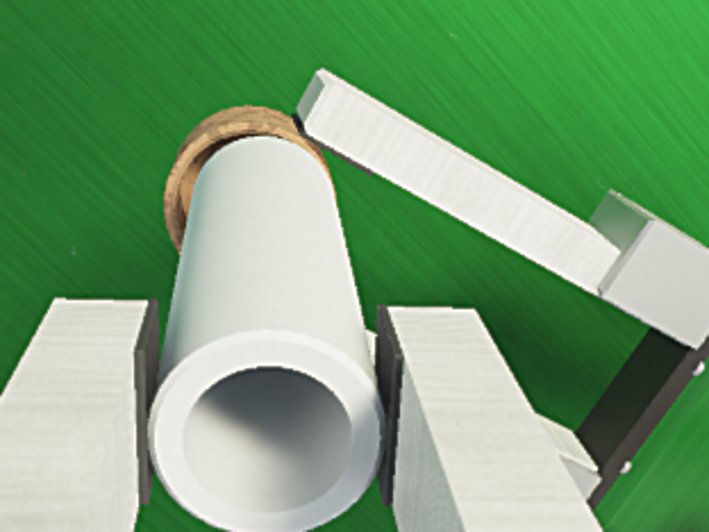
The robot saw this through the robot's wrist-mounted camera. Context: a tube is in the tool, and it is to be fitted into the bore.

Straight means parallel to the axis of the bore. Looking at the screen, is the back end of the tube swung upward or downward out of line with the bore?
downward

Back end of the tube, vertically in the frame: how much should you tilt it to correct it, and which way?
3°, up

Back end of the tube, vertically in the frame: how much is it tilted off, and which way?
3°, down

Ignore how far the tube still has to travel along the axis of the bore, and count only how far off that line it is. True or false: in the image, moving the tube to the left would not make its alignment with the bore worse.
True

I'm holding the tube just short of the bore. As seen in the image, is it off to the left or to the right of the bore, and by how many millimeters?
To the right, 3 mm

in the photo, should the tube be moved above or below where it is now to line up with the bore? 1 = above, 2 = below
2
